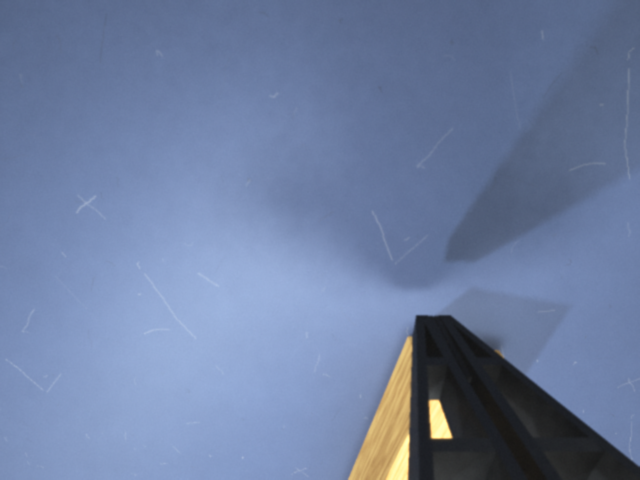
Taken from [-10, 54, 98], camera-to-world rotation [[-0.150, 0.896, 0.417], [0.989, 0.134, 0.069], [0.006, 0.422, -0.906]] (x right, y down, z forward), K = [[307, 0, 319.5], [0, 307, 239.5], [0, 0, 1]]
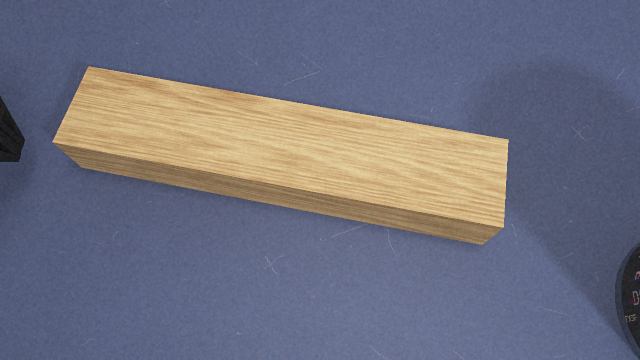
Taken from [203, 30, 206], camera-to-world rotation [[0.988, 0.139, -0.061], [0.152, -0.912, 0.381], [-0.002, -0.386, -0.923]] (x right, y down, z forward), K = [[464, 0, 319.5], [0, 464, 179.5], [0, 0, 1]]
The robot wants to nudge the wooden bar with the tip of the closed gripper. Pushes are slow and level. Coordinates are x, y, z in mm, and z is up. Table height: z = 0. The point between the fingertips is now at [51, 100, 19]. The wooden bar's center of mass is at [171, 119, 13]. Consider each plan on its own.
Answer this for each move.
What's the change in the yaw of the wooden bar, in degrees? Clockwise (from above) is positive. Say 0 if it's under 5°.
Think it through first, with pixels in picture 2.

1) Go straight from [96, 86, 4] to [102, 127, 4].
Center of mass: [282, 154]
Path: [111, 205] to [148, 129]
Looking along the push, its line passes 70 mm left of the center of mass.
Pushing on the left turns it clockwise.
Answer: 18

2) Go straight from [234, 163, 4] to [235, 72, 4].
Center of mass: [282, 154]
Path: [421, 101] to [410, 282]
Looking along the push, its line passes 63 mm left of the center of mass.
Pushing on the left turns it clockwise.
Answer: 37

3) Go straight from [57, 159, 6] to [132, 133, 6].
Center of mass: [282, 154]
Path: [83, 63] to [210, 125]
The line of the push goes through the center of mass.
The fingertip meets that side 74° from head-on, so it slides along it, and the force ends up right of the center of mass.
That turns it counterclockwise.
Answer: -12

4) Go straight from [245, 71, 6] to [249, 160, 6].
Center of mass: [282, 154]
Path: [434, 286] to [453, 109]
Looking along the push, its line passes 76 mm right of the center of mass.
Pushing on the right turns it counterclockwise.
Answer: -35

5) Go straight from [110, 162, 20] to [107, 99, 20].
Center of mass: [282, 154]
Path: [176, 53] to [130, 170]
Looking along the push, its line passes 63 mm right of the center of mass.
Pushing on the right turns it counterclockwise.
Answer: -26
